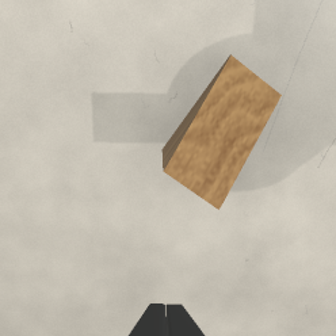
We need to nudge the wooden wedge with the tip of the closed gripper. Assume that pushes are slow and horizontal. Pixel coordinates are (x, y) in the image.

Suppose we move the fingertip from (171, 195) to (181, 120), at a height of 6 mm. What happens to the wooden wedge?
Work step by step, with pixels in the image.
In the image, it goes mostly up.
The center of mass is at (212, 141). Projected to the push's height, it's at (211, 137).
The push's line passes left of the center of mass.
Pushing up, left of the center of mass, turns it clockwise.
Answer: It slides, and turns clockwise by about 25° (seen from above).
